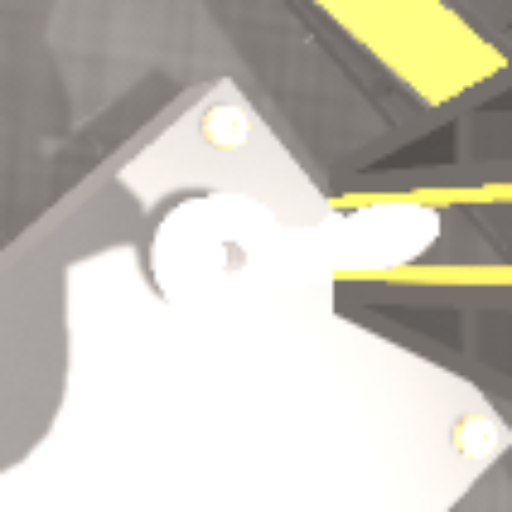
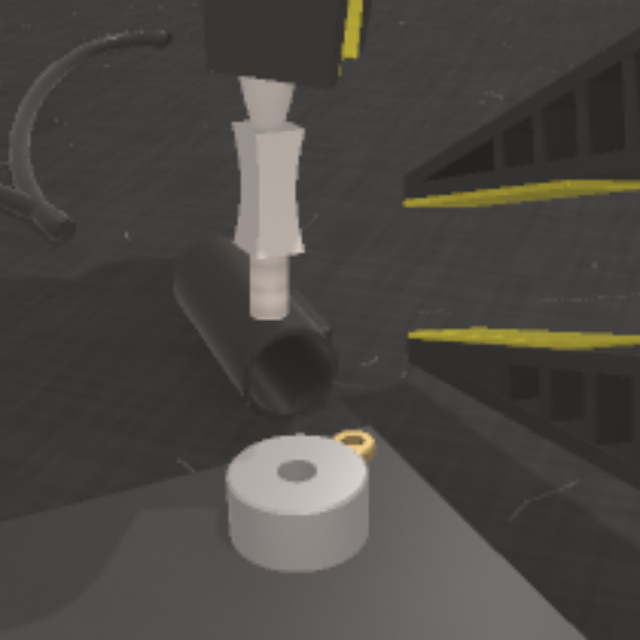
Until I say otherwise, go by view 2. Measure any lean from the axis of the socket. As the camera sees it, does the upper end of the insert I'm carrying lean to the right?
Yes

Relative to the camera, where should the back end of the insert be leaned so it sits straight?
Toward the camera

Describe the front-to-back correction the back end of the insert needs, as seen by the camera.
Leaning toward the camera

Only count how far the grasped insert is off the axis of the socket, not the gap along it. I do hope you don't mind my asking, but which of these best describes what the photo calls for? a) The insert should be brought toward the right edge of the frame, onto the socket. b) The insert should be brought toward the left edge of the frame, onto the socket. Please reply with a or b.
a

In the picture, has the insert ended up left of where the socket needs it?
Yes

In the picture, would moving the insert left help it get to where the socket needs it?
No
